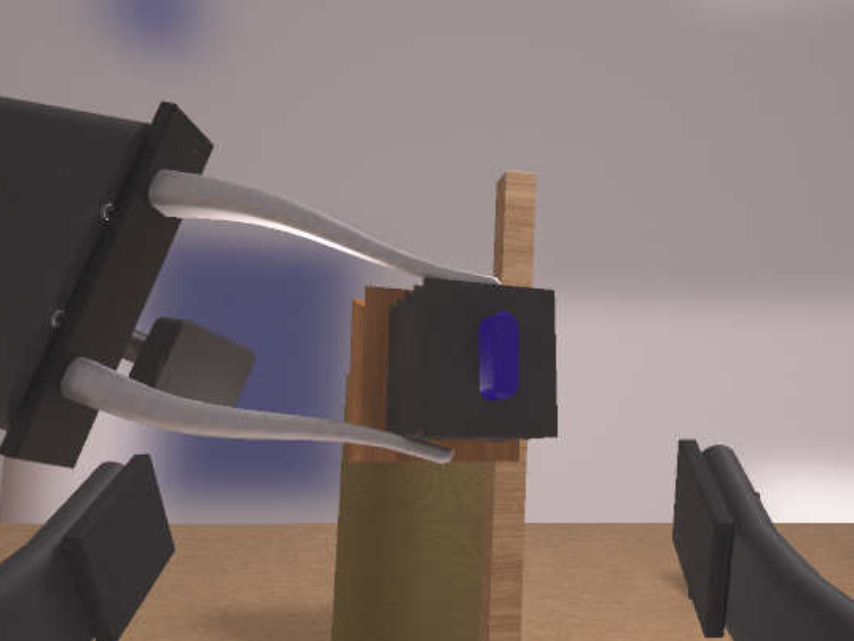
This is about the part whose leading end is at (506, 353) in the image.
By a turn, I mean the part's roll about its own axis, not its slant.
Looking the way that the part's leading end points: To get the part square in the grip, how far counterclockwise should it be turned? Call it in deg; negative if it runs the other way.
17

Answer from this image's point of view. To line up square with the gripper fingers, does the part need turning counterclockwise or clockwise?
clockwise

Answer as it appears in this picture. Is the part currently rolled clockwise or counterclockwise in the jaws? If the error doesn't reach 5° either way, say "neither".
counterclockwise

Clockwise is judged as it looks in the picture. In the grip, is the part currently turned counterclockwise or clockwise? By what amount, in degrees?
counterclockwise, 17°
